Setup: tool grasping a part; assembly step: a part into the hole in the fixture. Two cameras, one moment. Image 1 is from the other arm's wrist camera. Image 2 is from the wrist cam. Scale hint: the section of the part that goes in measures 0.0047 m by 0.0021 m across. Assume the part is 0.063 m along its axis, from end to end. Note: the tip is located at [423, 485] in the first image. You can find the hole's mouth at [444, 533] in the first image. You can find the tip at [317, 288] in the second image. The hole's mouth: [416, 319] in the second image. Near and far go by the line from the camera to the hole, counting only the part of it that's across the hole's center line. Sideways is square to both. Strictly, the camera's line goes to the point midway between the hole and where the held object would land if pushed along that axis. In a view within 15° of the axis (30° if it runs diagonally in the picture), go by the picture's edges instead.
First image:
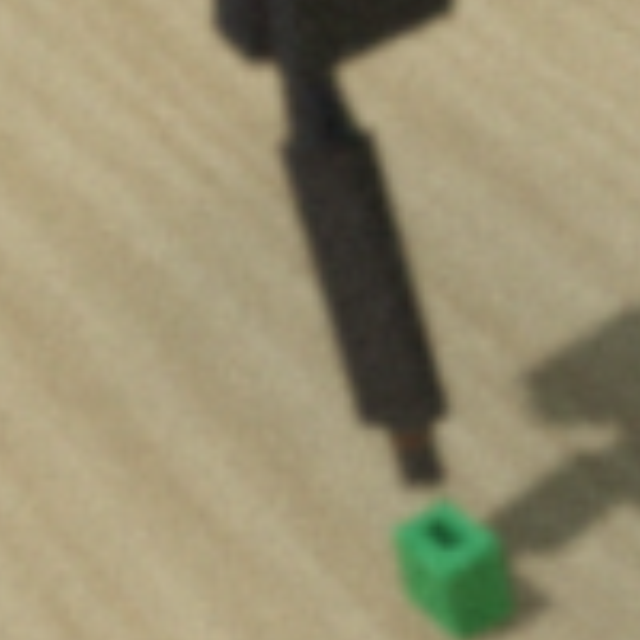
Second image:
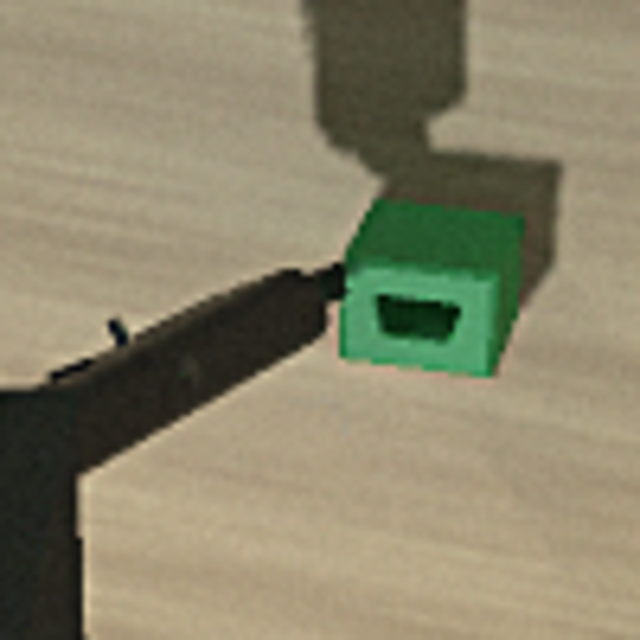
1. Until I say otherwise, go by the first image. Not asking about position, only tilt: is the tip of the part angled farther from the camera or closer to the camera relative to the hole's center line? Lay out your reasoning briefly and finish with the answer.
Tip at [423, 485]
30 mm back along its center line: [341, 196]
If it were straight, that would be at [366, 236]
The difference has a component of 54.9 px farther from the camera
At about 6.5 px/mm, that's 54.9 / 6.5 = 8.4 mm
Its rear end leans asin(8.4 / 30) = 16° that way, so its tip points closer to the camera
Final answer: closer
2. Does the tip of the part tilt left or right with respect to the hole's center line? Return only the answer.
right
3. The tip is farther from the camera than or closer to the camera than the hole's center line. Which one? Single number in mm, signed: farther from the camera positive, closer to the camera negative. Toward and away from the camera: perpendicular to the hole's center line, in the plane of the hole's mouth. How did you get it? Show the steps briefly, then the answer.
The first image: tip at [423, 485], hole at [444, 533]
The second image: tip at [317, 288], hole at [416, 319]
Let g be the gap along the axis, d the offset away from the first image's camera, and s the offset to the right in the first image
s ≈ -0.9 mm
In the first image it looks 5.0 mm out along the axis: 0.74 g + 0.67 d = 5.0
In the second image it looks -6.0 mm across the axis (right is positive): -0.99 d + 0.11 s = -6.0
Solving: g = 1.4 mm, d = 6.0 mm
Final answer: 6.0
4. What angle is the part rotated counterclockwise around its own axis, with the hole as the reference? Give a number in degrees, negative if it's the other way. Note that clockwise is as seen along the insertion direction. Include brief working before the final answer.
Across its tip, its midline runs from [403, 485] to [444, 485]
Matched to the hole, that would run from [411, 479] to [435, 491]
So it's rolled about 30° counterclockwise
Final answer: 30
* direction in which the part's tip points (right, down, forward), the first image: [0.18, 0.85, 0.50]
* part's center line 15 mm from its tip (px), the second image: [189, 358]
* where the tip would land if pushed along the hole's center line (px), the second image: [322, 279]
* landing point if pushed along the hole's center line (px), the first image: [426, 495]
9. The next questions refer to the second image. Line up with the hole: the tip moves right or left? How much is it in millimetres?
6.0 mm right
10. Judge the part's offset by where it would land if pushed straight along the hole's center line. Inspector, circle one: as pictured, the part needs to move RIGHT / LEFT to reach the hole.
Right
